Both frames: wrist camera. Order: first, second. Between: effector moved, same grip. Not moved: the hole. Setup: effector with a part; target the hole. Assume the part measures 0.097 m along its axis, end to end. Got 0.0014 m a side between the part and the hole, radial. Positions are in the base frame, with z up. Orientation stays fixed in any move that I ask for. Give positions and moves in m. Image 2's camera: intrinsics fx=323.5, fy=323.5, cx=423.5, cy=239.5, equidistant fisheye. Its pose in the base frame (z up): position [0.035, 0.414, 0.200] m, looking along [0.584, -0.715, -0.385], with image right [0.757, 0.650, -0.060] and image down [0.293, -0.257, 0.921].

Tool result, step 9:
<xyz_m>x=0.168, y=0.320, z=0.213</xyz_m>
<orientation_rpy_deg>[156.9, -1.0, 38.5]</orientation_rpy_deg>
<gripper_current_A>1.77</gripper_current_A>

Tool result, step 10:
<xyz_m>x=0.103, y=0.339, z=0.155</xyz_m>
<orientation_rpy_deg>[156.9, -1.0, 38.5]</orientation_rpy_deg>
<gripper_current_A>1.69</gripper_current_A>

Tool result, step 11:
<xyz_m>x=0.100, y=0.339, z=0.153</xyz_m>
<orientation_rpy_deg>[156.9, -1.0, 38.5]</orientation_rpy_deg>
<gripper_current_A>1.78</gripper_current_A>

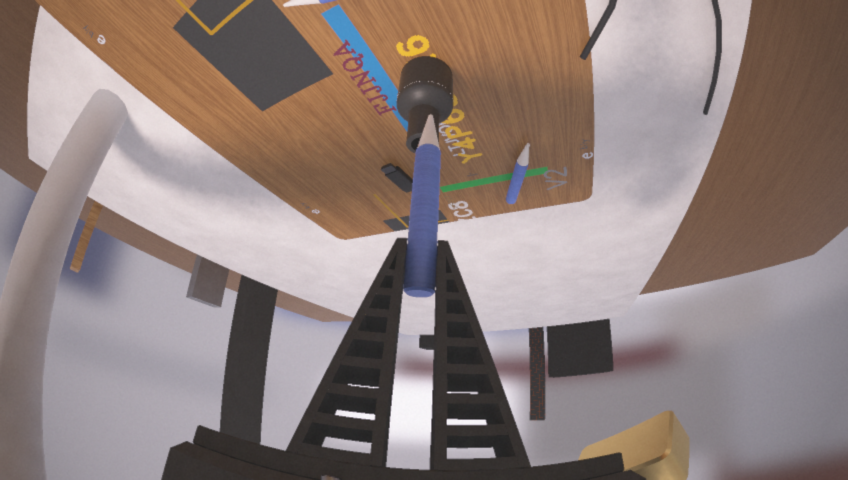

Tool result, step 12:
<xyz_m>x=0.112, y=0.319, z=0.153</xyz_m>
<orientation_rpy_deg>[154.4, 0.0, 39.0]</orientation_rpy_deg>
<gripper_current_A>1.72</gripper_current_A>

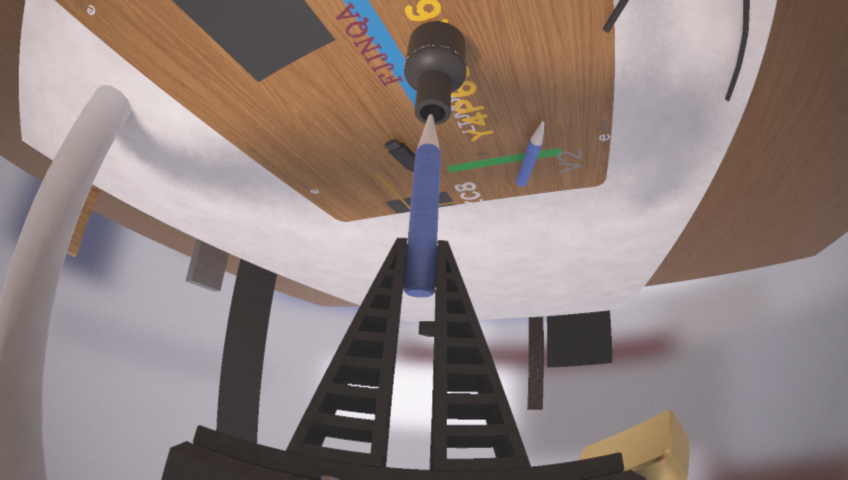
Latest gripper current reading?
1.72 A
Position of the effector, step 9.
x=0.168, y=0.320, z=0.213
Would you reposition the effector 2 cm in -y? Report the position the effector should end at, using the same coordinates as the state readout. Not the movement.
x=0.112, y=0.299, z=0.153
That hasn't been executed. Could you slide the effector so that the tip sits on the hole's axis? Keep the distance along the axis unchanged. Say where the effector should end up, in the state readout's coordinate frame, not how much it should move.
x=0.114, y=0.318, z=0.153
